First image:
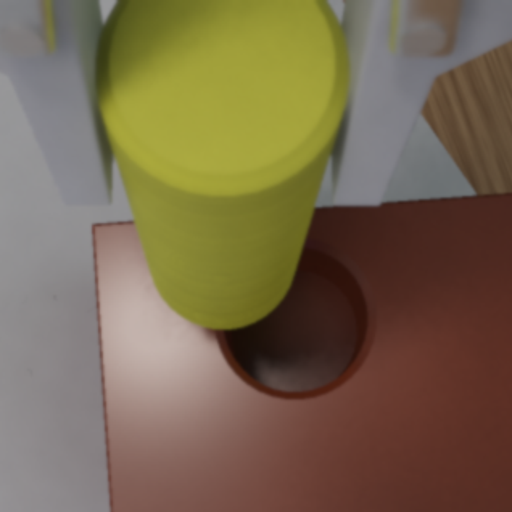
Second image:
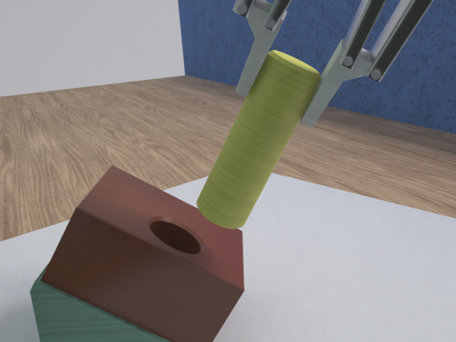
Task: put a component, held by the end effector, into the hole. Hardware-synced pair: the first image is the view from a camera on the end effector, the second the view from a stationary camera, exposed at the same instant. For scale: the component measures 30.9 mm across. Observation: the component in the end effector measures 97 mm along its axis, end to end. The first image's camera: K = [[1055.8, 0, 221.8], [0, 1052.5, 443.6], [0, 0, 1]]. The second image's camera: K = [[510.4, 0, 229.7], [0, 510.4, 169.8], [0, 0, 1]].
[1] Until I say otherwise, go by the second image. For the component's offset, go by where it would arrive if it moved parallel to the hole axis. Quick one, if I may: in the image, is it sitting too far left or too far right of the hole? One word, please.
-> right
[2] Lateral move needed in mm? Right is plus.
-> -16 mm
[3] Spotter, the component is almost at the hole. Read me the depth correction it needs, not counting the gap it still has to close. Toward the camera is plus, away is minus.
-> -9 mm
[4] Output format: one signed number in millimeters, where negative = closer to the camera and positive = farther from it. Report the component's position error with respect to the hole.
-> -9
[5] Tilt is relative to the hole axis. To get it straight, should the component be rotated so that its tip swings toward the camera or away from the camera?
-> Toward the camera
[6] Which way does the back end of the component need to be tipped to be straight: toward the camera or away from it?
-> The back end needs to be tipped away from the camera.
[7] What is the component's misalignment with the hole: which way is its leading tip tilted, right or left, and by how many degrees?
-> Right, 3 degrees
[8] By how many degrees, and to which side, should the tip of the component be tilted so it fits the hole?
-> 3° to the left
